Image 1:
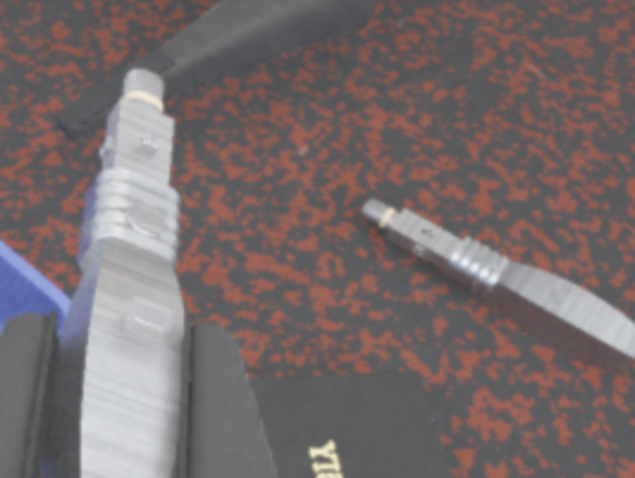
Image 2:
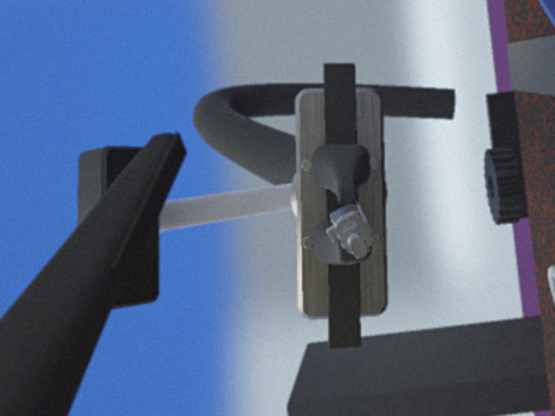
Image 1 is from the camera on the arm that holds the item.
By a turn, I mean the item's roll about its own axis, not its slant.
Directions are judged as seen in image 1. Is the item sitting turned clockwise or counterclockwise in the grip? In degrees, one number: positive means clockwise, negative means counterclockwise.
+26.1

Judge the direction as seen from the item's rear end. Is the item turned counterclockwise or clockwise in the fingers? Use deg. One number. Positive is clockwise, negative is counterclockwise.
+26.1
